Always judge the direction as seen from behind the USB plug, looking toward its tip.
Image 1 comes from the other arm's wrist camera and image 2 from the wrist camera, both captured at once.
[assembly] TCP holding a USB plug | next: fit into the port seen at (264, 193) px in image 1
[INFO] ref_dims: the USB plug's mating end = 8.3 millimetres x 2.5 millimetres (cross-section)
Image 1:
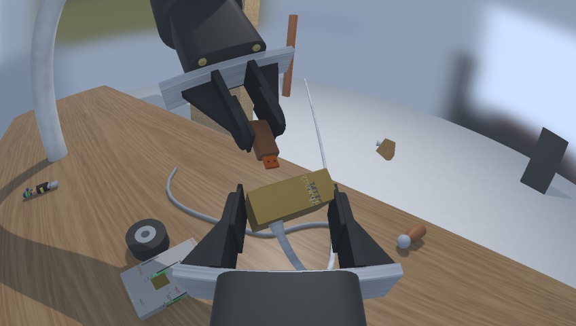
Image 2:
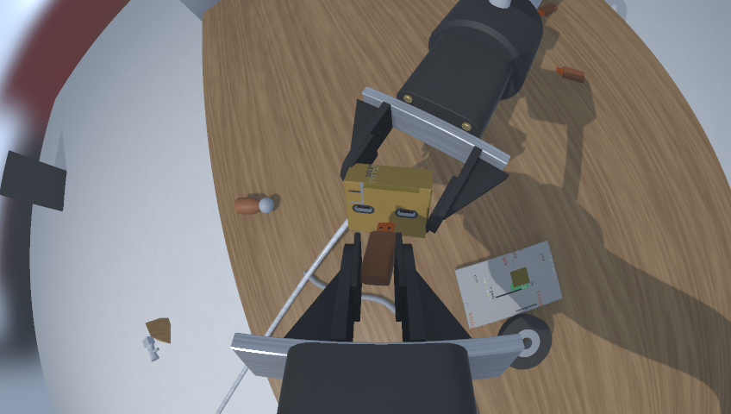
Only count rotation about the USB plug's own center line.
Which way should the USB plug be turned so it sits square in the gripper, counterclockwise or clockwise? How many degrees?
clockwise, 11.6°

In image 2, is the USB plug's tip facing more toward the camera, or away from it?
away
